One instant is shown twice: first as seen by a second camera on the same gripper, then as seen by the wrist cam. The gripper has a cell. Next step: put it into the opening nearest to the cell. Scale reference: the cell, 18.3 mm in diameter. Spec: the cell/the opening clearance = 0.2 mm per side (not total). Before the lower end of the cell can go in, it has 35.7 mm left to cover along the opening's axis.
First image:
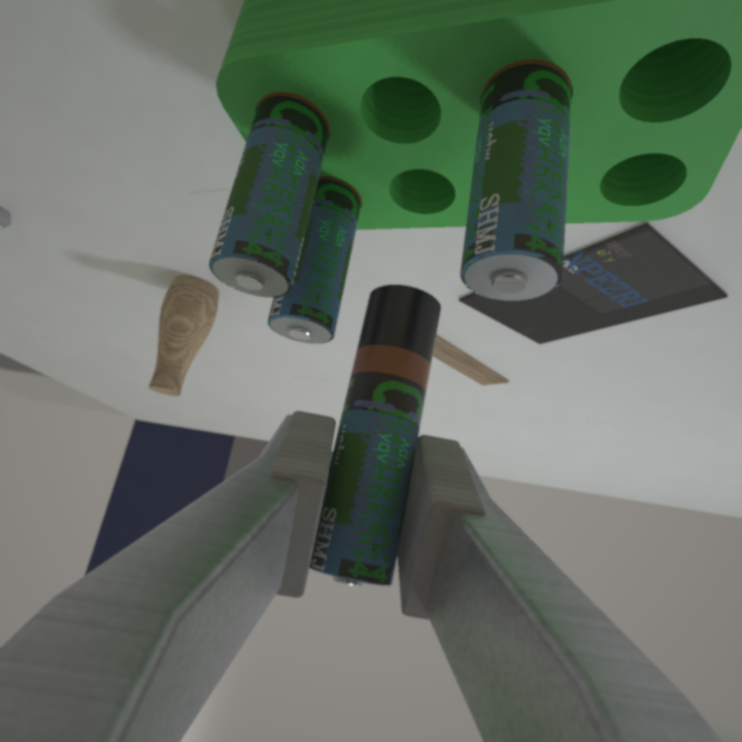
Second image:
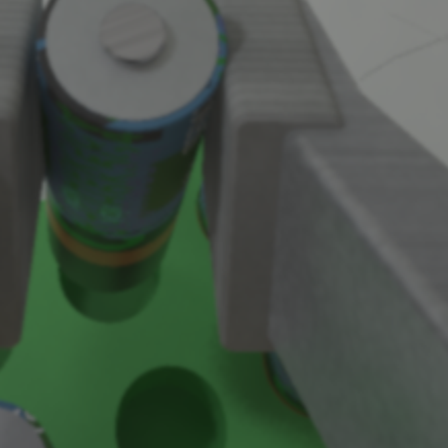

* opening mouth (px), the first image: (421, 193)
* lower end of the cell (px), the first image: (405, 302)
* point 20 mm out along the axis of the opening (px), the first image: (412, 254)
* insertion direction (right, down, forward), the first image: [0.16, -0.94, 0.31]
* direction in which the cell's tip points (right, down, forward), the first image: [0.20, -0.93, 0.32]
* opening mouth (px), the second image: (109, 267)
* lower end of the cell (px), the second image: (109, 228)
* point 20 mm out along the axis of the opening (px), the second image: (109, 236)
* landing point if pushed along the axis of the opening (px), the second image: (110, 285)
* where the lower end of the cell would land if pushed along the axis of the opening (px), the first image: (423, 185)
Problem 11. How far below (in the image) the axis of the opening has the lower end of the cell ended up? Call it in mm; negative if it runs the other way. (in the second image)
+3.1
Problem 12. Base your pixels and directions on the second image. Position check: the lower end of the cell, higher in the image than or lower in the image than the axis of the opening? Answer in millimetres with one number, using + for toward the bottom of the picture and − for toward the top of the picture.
+3.1
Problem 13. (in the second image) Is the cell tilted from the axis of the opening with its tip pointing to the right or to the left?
left
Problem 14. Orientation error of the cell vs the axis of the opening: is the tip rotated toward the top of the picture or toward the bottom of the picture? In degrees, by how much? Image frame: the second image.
0°
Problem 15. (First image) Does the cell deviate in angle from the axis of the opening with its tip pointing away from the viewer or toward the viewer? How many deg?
0°
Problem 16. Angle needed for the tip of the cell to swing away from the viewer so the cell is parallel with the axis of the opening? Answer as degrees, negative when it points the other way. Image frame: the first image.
0
